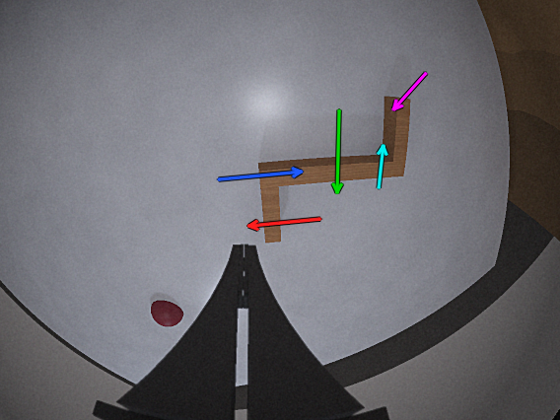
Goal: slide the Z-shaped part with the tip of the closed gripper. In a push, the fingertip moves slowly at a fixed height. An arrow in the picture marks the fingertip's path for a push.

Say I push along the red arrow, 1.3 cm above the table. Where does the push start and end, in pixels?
From (319, 218) to (249, 225)

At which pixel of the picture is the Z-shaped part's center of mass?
(335, 168)

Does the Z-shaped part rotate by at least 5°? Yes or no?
Yes
